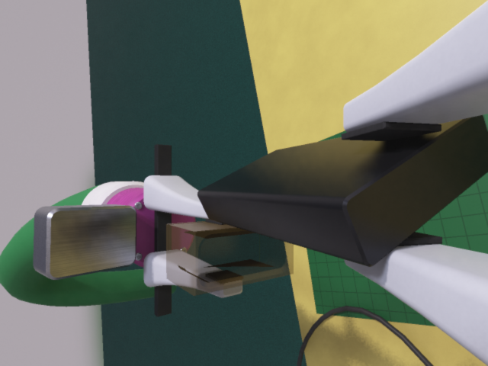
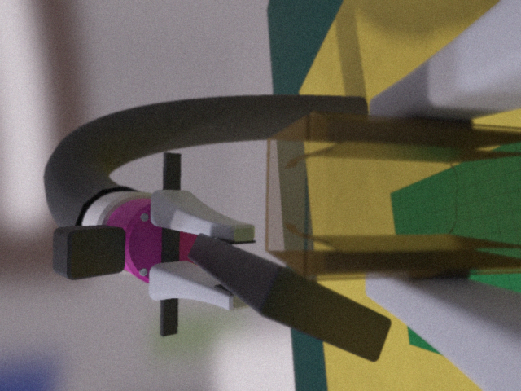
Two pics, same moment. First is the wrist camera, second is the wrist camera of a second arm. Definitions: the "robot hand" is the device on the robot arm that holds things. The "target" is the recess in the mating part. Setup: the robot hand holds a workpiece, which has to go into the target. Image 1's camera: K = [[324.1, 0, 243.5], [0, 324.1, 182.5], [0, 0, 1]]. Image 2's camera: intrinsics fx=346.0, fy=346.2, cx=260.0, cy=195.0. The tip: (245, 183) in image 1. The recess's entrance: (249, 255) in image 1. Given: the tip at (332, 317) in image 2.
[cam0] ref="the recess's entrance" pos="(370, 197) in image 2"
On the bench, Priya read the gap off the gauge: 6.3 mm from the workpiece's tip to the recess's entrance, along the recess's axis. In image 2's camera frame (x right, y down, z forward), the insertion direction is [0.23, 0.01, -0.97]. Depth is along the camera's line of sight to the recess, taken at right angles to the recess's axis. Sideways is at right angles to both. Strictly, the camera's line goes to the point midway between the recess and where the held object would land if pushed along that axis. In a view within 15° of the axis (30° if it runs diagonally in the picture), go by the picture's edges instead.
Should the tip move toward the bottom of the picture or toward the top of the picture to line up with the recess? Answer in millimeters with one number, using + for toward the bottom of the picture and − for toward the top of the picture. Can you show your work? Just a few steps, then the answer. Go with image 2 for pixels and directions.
Tip at (332, 317), recess at (370, 197)
Gap along the axis ≈ 6.3 mm
Pushed straight in, it lands at (343, 326)
Its miss has a component of 130.9 px toward the bottom of the picture
Scale that way ≈ 4.05 px/mm
Offset = 130.9 / 4.05 = 32.3 mm
Final answer: -32.3

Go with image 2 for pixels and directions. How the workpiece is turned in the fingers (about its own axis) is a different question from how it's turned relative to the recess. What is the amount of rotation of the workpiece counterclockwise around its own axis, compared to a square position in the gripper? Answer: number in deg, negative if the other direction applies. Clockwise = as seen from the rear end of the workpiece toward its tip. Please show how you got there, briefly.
Across its tip, its midline runs from (323, 340) to (341, 296)
Square in the fingers, that would run from (332, 341) to (332, 294)
So it's rolled about 26° counterclockwise
Final answer: 26

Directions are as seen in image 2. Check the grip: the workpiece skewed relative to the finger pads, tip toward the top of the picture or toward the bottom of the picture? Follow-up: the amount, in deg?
0°

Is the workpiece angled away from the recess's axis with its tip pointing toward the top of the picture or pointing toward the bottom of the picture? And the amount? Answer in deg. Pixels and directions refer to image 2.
4° up

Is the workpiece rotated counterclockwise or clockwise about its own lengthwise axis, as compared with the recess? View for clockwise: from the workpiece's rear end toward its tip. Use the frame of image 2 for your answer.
Counterclockwise

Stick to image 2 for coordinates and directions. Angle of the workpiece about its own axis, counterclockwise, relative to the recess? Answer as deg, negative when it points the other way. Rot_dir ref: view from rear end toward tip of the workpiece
26

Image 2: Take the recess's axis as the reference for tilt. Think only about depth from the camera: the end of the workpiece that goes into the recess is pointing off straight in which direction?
Away from the camera

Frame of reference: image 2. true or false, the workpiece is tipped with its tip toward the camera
false
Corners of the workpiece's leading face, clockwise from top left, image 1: (196, 192), (277, 150), (288, 175), (210, 219)
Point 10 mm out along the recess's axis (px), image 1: (263, 259)
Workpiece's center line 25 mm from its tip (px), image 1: (276, 182)
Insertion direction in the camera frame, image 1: [-0.58, 0.00, 0.82]
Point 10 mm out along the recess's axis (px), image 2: (351, 196)
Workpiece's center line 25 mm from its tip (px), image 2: (287, 293)
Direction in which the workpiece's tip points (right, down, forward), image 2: [0.40, 0.00, -0.92]
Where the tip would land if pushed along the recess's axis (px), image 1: (237, 183)
